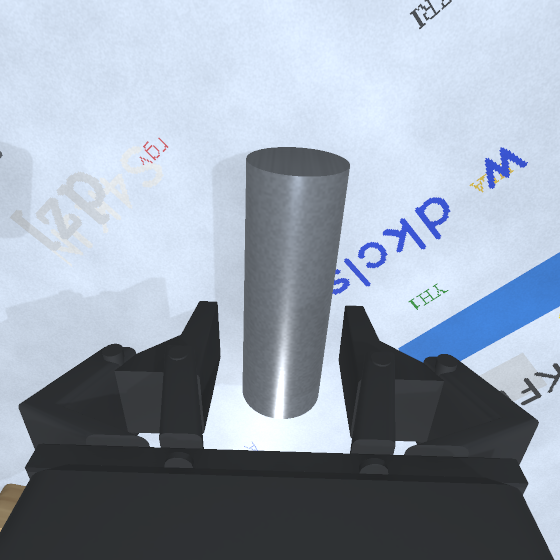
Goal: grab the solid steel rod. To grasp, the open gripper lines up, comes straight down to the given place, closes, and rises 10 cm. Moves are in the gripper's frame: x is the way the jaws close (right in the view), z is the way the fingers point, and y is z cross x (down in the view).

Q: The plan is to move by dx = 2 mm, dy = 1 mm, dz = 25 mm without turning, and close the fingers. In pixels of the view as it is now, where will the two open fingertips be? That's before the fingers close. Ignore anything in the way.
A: (236, 288) and (340, 291)

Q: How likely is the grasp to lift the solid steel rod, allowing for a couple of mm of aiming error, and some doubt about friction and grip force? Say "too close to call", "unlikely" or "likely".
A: likely
